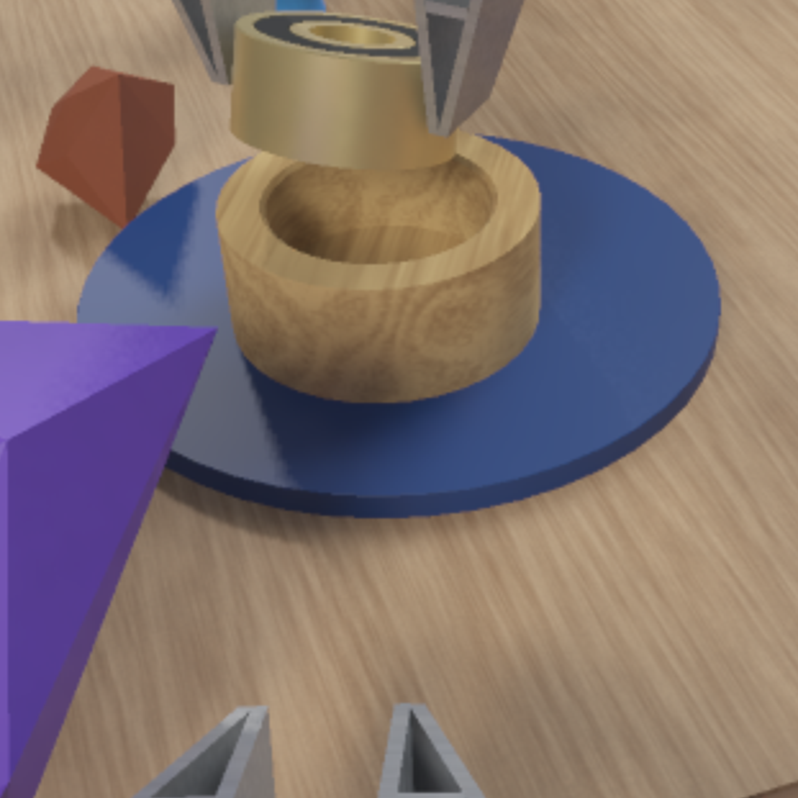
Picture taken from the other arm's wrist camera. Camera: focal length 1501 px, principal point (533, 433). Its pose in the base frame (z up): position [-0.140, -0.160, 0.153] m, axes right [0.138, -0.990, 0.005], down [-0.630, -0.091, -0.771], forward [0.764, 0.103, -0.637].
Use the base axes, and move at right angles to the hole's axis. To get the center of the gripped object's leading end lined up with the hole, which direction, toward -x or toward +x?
-x

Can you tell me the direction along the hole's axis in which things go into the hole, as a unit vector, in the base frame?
[0.00, 0.00, -1.00]

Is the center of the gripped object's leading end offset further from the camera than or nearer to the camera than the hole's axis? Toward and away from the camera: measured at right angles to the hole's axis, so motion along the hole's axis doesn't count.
further

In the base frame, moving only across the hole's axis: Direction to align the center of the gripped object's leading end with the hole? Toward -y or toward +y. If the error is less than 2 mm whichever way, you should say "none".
-y

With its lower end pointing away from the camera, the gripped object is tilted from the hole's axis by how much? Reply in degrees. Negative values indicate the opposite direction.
-14

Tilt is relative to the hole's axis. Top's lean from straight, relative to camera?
14° away from the camera.

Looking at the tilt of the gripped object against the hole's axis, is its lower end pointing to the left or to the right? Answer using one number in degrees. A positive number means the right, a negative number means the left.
-9

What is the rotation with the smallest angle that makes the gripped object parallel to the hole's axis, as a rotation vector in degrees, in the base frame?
[-5, -16, 0]

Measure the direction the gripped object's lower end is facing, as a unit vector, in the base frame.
[-0.27, 0.09, -0.96]

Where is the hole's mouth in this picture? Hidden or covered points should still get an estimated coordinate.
(379, 199)

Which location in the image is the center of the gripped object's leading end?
(344, 137)

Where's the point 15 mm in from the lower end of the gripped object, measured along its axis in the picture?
(351, 43)

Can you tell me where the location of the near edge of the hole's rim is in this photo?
(384, 260)

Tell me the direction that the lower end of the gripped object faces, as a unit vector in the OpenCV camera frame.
[-0.13, 0.90, 0.41]

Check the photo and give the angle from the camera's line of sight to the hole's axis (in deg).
59 degrees

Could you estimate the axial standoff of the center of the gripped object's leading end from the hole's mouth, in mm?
9.8 mm

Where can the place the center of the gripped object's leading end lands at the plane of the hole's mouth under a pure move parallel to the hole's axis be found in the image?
(348, 191)

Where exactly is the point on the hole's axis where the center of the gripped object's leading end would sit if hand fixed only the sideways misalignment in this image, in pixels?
(375, 145)
